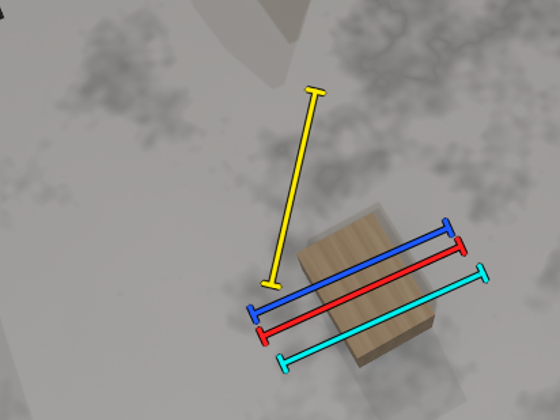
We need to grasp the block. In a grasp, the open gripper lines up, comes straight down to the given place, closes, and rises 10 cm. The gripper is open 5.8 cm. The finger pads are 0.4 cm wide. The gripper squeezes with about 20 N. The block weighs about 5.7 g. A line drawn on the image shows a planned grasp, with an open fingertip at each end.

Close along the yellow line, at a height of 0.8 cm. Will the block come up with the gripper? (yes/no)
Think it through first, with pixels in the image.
Open fingertips: (271, 285) and (315, 91)
Way in: clear.
Between the pads: nothing. They close 0.3 cm to the side of it.
Answer: no
